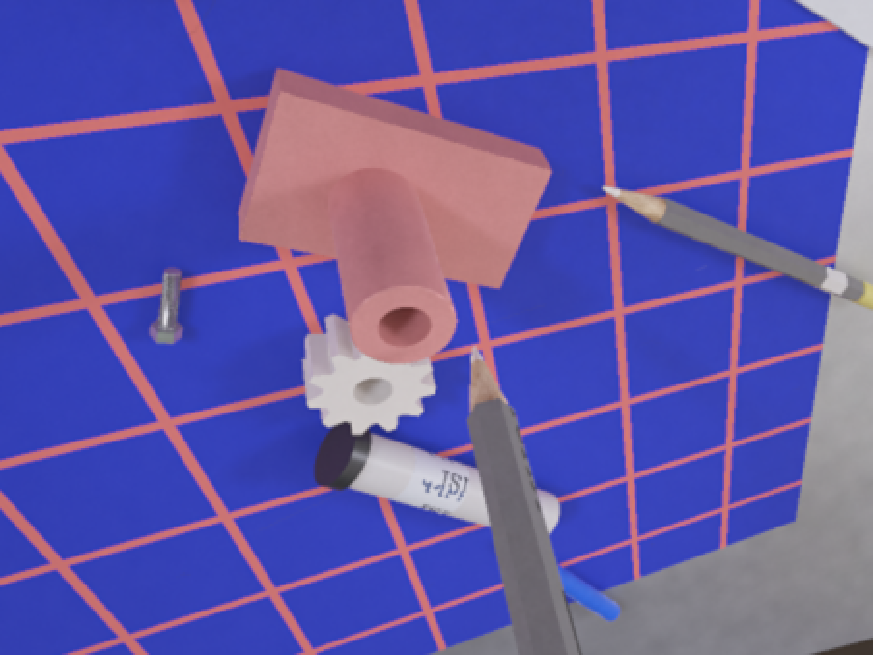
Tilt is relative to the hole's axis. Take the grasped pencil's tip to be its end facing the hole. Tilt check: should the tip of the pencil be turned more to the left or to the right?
left

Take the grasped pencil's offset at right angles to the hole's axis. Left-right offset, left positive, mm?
-12.9 mm

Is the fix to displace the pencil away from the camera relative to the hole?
No

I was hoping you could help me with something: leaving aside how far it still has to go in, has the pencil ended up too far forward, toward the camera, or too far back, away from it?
back
